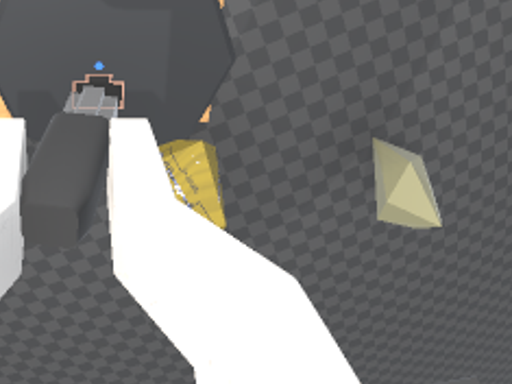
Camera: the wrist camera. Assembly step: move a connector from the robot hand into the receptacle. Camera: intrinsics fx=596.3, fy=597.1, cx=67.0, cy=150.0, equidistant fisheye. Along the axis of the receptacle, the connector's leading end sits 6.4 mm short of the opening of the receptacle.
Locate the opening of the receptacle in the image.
(98, 95)
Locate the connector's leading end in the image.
(94, 106)
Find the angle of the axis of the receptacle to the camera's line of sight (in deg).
28
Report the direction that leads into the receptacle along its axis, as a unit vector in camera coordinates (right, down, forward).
[0.00, -0.55, 0.83]
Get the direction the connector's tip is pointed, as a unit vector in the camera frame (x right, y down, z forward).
[0.22, -0.54, 0.81]
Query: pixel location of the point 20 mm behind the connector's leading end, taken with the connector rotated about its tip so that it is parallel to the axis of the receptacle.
(97, 151)
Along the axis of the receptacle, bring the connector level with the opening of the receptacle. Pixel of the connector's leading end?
(93, 93)
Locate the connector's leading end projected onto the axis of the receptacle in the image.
(99, 107)
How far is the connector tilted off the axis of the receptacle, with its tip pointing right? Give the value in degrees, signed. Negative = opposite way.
13
